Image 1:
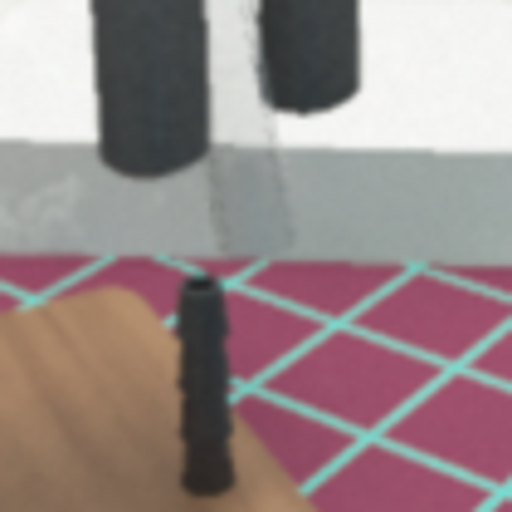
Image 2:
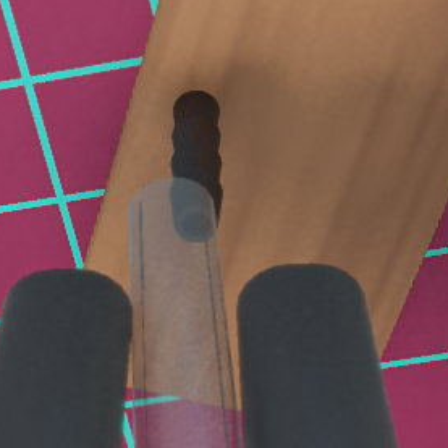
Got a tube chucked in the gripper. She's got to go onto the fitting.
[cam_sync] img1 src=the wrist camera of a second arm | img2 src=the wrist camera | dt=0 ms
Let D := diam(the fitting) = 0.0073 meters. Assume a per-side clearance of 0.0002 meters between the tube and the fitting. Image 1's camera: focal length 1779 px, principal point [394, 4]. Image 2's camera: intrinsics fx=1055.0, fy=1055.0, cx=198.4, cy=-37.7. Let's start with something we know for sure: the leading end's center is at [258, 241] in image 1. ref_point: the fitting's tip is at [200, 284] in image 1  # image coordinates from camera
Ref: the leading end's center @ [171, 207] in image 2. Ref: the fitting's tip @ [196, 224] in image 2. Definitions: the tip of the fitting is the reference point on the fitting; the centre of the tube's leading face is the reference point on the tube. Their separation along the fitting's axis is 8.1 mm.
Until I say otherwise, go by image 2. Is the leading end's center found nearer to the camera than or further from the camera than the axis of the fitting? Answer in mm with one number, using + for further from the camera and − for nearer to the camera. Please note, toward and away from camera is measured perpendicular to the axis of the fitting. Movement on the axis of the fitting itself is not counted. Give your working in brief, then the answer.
Image 2: leading end at [171, 207], fitting at [196, 224]
Image 1: leading end at [258, 241], fitting at [200, 284]
Let g be the gap along the axis, d the offset away from image 2's camera, and s the offset to the right in image 2
s ≈ -3.2 mm
In image 2 it looks -2.0 mm out along the axis: 0.58 g + 0.81 d + 0.02 s = -2.0
In image 1 it looks 4.8 mm out along the axis: 0.88 g + 0.39 d - 0.28 s = 4.8
Solving: g = 8.1 mm, d = -8.2 mm
Answer: -8.2

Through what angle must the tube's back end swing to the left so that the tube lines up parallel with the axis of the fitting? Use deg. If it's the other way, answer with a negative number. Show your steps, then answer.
Leading end at [171, 207]
30 mm back along its center line: [186, 434]
If it were straight, that would be at [163, 396]
The difference has a component of 23.5 px to the right
At about 10.65 px/mm, that's 23.5 / 10.65 = 2.2 mm
Its back end leans asin(2.2 / 30) = 4° that way, so its leading end points to the left
Answer: 4

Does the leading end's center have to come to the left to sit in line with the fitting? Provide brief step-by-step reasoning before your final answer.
Leading end at [171, 207], fitting at [196, 224]
Gap along the axis ≈ 8.1 mm
Pushed straight on, it lands at [172, 169]
Its miss has a component of 24.8 px to the left
Scale that way ≈ 7.82 px/mm
Offset = 24.8 / 7.82 = 3.2 mm
Answer: No

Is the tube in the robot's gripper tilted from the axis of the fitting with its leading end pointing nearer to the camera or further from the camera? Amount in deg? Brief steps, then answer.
Leading end at [171, 207]
30 mm back along its center line: [186, 434]
If it were straight, that would be at [163, 396]
The difference has a component of 41.8 px further from the camera
At about 8.21 px/mm, that's 41.8 / 8.21 = 5.1 mm
Its back end leans asin(5.1 / 30) = 10° that way, so its leading end points nearer to the camera
Answer: 10° nearer

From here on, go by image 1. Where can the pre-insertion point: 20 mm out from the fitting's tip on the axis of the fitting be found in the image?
[194, 140]

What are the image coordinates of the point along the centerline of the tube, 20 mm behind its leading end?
[227, 89]

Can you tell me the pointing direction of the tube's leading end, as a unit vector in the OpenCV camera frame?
[0.17, 0.95, 0.27]

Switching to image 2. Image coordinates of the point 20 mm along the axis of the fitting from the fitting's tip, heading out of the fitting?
[196, 332]

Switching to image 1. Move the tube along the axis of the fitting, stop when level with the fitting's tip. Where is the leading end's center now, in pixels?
[260, 299]

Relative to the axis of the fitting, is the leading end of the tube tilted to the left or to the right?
Right

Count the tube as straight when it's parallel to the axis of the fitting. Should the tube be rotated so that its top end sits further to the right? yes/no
yes
